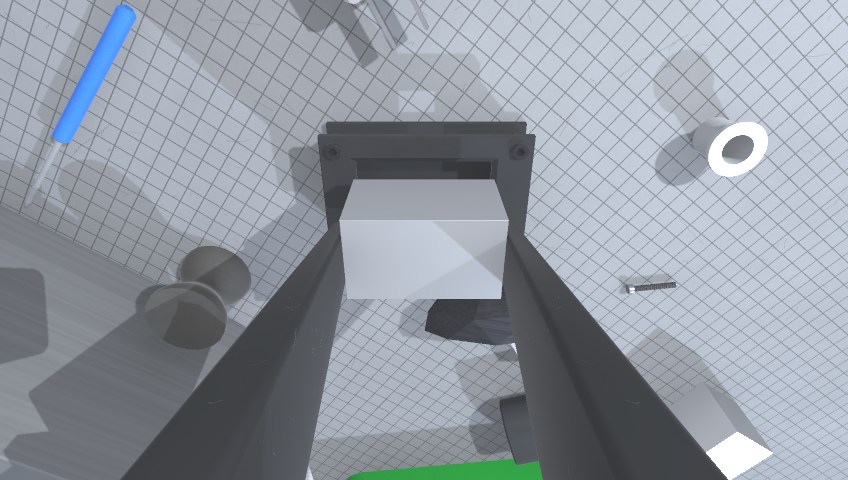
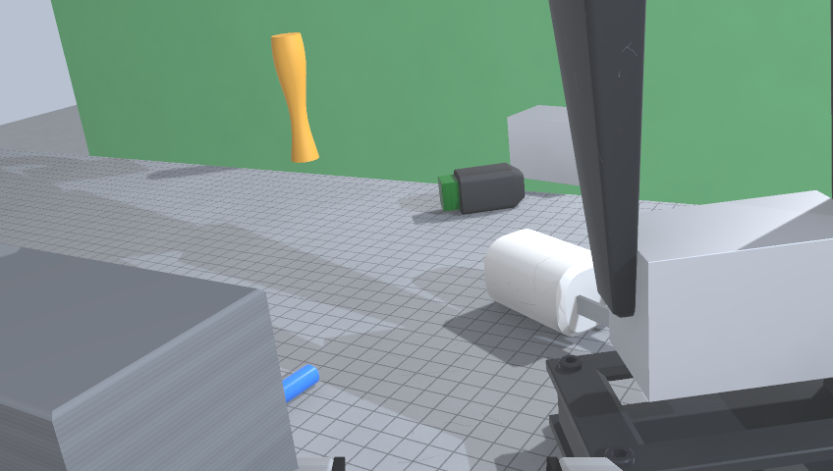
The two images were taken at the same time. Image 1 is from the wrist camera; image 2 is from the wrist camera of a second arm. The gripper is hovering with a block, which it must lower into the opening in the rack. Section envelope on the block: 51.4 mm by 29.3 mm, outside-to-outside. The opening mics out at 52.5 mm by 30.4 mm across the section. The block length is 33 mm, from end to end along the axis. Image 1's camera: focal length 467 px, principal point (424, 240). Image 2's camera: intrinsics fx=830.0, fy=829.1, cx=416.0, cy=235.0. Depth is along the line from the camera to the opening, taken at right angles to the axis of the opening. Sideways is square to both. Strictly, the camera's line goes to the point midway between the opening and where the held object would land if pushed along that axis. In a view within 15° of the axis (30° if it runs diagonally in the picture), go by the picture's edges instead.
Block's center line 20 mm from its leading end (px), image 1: (423, 241)
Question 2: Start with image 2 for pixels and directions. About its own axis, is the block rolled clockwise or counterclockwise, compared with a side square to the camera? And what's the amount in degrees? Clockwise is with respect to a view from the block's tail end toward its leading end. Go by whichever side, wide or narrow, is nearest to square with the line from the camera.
25° counterclockwise
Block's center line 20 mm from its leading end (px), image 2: (737, 277)
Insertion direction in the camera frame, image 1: [0.00, -0.49, 0.87]
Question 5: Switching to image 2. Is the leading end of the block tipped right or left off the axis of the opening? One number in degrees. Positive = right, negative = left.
0
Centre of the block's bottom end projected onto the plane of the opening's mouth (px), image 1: (423, 204)
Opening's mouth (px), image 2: (729, 388)
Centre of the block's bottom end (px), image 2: (734, 355)
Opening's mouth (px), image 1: (423, 199)
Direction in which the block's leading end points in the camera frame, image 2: [0.11, 0.93, 0.35]
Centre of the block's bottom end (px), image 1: (423, 215)
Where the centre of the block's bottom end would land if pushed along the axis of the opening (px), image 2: (733, 392)
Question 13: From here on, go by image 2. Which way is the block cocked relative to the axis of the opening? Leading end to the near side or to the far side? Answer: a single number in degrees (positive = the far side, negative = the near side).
0
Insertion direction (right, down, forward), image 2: [0.11, 0.93, 0.35]
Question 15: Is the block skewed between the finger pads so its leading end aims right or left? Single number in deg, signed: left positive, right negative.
0
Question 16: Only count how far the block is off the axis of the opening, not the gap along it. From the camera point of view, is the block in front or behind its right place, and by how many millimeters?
In front, 1.9 mm
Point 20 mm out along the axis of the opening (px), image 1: (423, 222)
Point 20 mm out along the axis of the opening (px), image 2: (731, 314)
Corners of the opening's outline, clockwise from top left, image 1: (355, 163), (492, 163), (487, 233), (360, 233)
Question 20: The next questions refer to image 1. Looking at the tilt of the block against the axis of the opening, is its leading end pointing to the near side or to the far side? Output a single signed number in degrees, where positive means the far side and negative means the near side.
0
